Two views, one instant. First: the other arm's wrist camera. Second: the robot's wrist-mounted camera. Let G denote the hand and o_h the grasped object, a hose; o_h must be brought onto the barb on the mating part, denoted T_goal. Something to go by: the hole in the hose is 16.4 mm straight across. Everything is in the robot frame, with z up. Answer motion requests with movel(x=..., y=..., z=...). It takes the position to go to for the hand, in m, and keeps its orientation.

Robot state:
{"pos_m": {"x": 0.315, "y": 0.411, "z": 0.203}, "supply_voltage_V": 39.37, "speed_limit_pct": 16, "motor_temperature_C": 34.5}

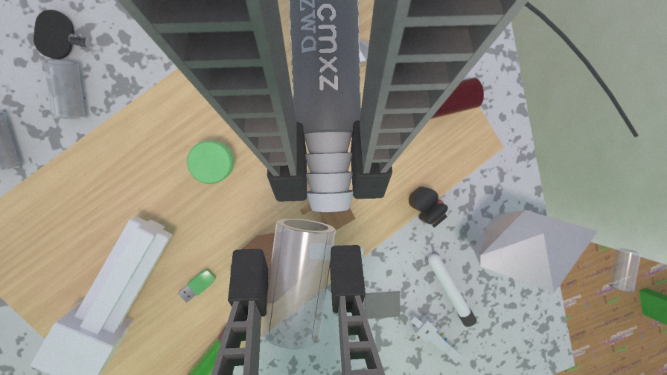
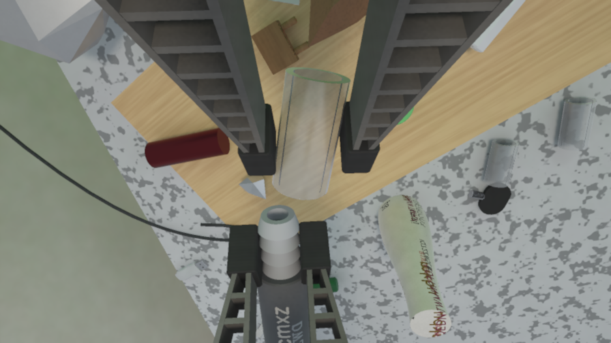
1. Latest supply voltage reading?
39.37 V
